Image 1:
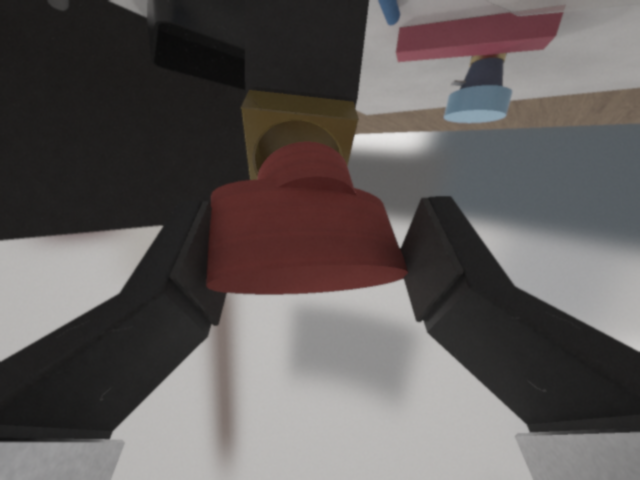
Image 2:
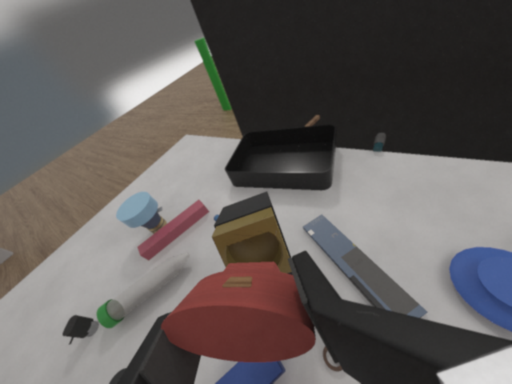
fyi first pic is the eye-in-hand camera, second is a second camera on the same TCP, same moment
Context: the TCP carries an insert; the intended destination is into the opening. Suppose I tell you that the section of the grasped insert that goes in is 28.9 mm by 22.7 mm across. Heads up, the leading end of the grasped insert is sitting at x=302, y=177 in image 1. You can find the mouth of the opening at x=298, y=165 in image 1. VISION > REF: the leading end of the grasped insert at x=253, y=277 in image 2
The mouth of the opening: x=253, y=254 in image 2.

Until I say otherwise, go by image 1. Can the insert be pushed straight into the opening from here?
No. Tilt the insert's tail end 10 degrees to the left and 11 degrees nearer to the camera, pivoting on its leading end. Turn it 12 degrees anticlockwise, as seen from its tail end. Move the insert 2 mm to the left and 4 mm further from the camera. Then slide it straight in.
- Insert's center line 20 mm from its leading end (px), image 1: x=312, y=230
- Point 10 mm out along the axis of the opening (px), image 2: x=253, y=264
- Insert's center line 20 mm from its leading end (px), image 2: x=243, y=303
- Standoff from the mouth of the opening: 14 mm
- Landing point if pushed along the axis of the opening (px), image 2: x=253, y=261
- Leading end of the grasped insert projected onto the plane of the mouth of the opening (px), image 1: x=303, y=155
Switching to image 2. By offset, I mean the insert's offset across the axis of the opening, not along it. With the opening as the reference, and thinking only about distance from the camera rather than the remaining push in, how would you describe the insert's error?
Further from the camera than the target
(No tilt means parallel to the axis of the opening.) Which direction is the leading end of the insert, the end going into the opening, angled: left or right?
right
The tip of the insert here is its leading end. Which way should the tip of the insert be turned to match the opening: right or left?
Left
